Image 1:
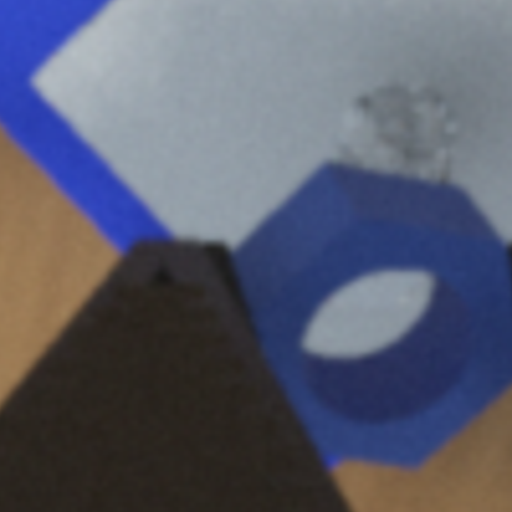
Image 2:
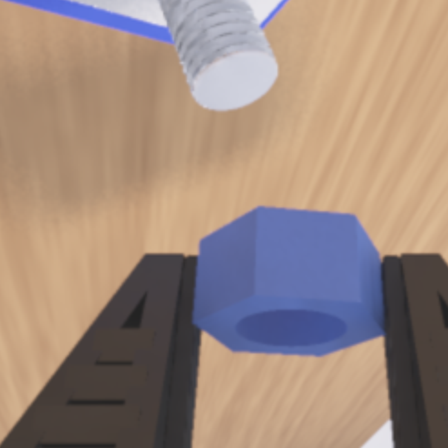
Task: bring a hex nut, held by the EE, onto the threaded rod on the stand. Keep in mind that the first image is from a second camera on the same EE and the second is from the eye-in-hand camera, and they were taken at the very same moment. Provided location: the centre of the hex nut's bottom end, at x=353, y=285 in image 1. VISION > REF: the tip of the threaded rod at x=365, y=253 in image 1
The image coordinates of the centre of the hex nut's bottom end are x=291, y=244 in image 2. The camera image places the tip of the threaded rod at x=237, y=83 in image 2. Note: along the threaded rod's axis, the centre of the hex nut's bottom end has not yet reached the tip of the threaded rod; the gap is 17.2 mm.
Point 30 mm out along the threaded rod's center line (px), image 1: x=311, y=449
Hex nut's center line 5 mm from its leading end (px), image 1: x=373, y=321
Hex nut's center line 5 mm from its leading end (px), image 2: x=291, y=292
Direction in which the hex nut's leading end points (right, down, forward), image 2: [0.00, -0.80, 0.60]
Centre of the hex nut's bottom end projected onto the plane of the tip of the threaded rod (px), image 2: x=237, y=111
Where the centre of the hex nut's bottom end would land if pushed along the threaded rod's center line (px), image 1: x=379, y=190
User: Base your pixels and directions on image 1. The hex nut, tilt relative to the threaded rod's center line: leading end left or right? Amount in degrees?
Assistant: Left, 21.0 deg
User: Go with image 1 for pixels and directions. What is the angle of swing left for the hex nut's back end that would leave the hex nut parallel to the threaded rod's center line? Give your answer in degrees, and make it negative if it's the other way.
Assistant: +21.0
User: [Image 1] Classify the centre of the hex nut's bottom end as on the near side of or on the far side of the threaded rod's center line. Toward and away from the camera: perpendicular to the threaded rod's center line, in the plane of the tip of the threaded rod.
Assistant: Near side
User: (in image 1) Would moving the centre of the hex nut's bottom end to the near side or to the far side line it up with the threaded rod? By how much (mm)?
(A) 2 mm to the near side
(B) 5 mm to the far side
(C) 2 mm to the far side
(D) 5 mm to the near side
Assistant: B
